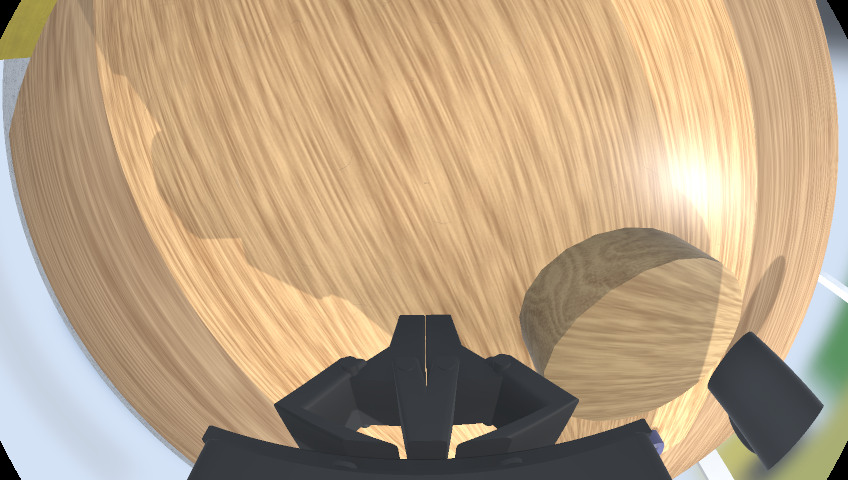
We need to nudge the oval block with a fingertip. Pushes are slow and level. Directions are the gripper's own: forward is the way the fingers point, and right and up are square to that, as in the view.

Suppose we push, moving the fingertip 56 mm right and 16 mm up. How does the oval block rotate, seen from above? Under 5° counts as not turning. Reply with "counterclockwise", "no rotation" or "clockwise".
clockwise

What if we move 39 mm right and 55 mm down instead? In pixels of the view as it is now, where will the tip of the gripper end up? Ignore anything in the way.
(506, 417)

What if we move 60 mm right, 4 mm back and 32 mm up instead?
(603, 258)
